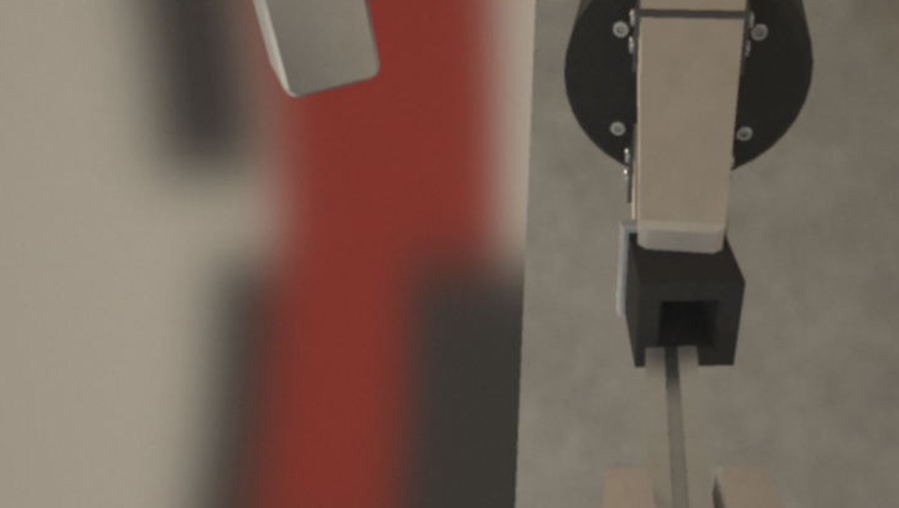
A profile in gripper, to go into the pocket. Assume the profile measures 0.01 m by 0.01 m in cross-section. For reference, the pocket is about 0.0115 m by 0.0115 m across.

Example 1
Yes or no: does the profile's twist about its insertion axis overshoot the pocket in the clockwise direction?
No
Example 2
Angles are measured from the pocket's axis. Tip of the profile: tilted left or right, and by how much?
Right by 6°
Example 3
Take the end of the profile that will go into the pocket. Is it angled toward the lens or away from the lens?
Away from the lens
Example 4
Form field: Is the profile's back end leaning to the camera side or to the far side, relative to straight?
The back end leans 2° to the camera side.
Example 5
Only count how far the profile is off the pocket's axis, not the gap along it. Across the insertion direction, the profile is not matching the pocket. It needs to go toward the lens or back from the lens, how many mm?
Toward the lens, 3.5 mm.
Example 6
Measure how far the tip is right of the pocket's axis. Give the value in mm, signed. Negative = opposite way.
-5.3
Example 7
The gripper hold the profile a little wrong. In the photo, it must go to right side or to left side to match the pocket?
Right side
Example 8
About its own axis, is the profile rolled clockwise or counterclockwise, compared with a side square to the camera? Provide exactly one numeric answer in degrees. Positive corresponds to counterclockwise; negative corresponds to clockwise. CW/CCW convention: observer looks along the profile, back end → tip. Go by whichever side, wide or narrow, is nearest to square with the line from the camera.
0
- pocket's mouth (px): x=688, y=326
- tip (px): x=672, y=366
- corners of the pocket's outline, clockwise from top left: x=662, y=303, x=719, y=302, x=713, y=348, x=658, y=349
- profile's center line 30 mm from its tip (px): x=679, y=475
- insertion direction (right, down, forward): [0.00, -0.53, 0.85]
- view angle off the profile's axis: 38 deg
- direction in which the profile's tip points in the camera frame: [0.12, -0.53, 0.84]
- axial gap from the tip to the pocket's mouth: 7.1 mm
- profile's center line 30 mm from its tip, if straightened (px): x=698, y=475
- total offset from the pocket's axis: 6.3 mm
